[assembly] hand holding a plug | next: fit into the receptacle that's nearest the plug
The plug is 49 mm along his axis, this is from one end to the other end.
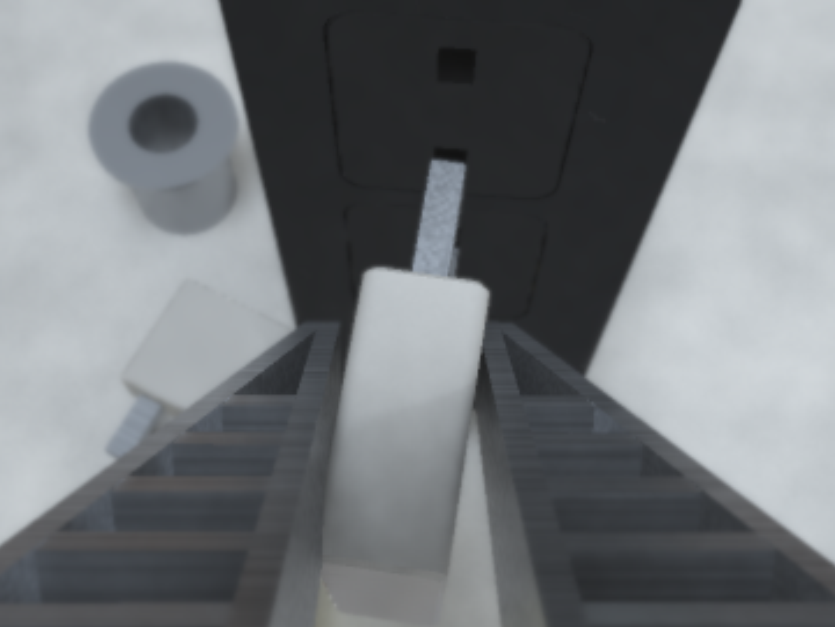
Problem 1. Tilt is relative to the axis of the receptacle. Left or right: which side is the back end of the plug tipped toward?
Left
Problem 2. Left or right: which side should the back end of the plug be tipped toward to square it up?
Right
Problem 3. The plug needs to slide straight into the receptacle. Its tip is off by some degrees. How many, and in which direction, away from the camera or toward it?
2 degrees, toward the camera.
